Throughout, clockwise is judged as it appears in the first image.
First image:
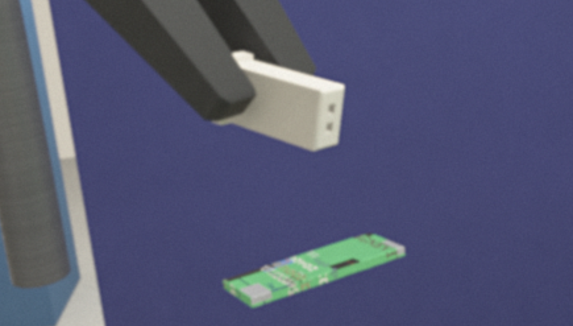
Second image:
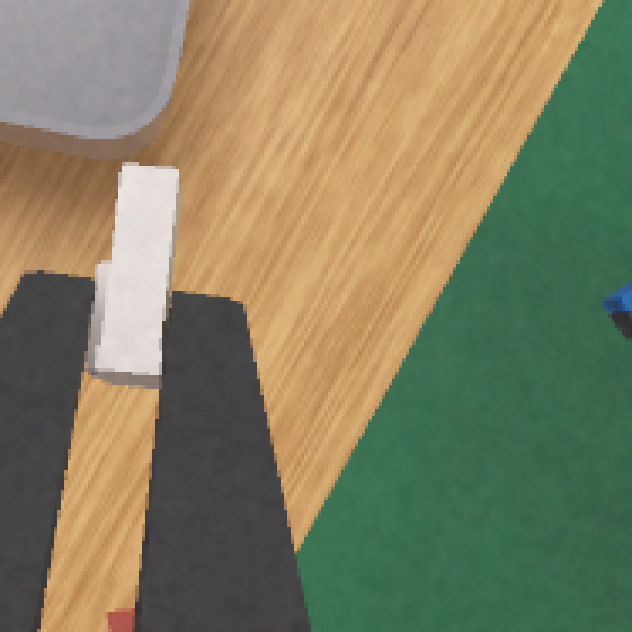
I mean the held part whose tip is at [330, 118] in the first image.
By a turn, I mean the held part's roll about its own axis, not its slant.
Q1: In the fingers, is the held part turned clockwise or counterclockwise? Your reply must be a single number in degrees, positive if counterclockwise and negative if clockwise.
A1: -5
